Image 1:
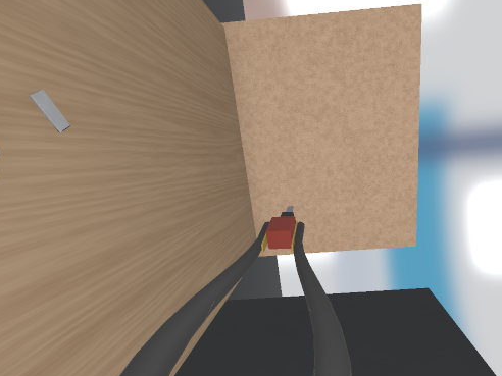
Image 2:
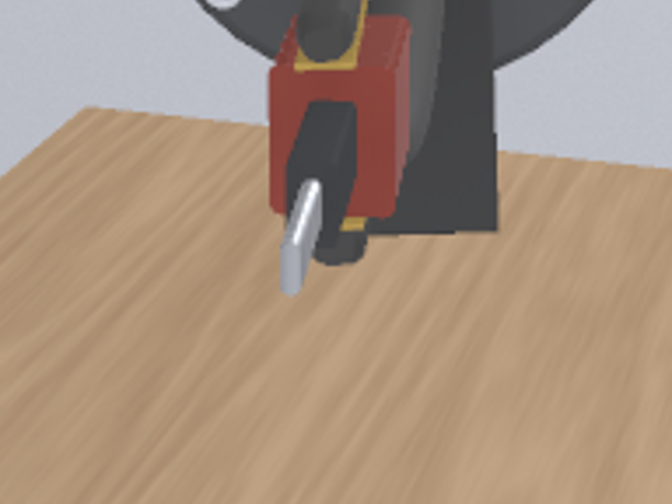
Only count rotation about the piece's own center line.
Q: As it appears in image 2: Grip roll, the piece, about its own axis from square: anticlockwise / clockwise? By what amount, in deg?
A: Clockwise, 3.1 degrees
